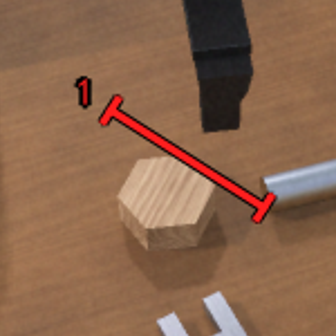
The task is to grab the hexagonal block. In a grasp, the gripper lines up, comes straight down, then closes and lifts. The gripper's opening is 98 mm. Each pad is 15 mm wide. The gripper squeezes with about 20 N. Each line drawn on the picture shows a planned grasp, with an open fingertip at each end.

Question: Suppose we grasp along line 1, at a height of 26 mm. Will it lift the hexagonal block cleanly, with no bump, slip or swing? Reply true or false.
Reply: false
